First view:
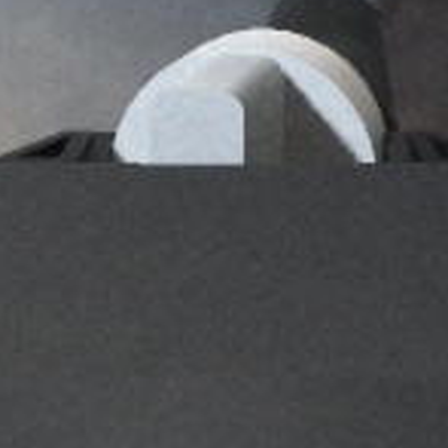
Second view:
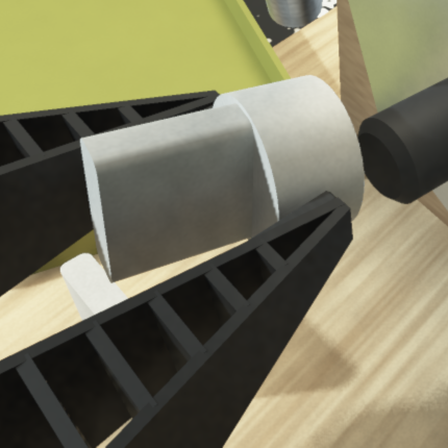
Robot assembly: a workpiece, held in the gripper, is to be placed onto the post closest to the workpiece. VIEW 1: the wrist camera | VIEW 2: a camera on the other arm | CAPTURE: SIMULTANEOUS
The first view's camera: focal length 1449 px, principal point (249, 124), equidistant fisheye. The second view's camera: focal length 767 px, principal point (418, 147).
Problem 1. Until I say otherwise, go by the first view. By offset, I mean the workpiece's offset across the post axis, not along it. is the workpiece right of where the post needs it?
no
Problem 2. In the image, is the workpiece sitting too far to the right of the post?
No
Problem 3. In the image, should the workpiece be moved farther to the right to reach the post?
Yes
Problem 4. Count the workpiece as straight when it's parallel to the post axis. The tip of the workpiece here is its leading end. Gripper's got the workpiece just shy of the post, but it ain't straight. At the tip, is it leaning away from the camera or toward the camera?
Away
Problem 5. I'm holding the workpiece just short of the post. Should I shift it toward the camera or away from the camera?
I should shift it away from the camera.
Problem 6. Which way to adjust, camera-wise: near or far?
Far.
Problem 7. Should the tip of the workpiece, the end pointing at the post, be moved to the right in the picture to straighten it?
No
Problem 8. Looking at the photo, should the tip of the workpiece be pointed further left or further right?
It should be pointed further left.
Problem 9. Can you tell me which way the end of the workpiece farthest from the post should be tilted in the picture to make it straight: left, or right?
Right
